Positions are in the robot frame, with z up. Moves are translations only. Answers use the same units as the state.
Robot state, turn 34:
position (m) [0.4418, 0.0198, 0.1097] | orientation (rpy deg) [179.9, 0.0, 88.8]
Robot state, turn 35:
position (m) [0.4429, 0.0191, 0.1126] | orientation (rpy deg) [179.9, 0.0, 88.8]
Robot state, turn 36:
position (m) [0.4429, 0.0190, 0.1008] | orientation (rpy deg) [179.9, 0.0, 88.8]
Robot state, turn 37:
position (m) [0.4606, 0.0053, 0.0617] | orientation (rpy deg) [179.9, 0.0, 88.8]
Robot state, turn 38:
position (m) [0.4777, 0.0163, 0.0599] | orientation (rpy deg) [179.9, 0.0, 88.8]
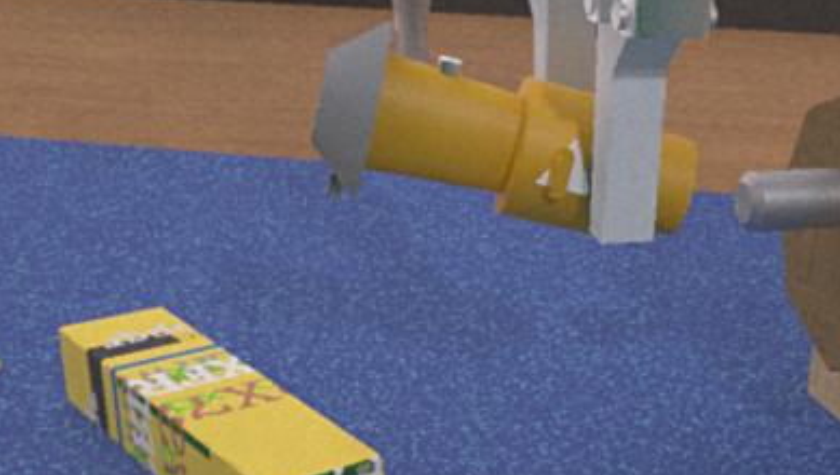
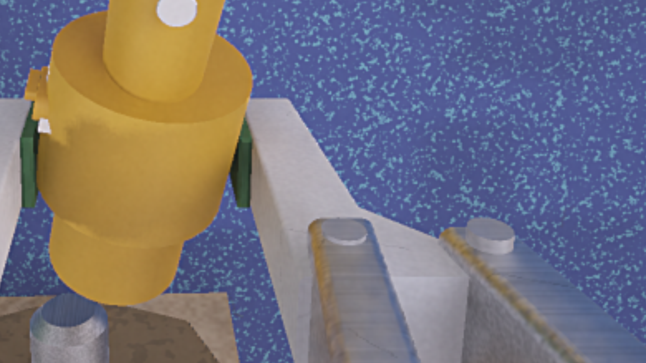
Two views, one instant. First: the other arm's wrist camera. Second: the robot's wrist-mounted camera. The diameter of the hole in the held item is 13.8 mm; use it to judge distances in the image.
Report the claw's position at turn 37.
[0.4606, 0.0053, 0.0617]
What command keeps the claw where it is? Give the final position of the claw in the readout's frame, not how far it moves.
[0.4777, 0.0163, 0.0599]
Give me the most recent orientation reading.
[179.9, 0.0, 88.8]
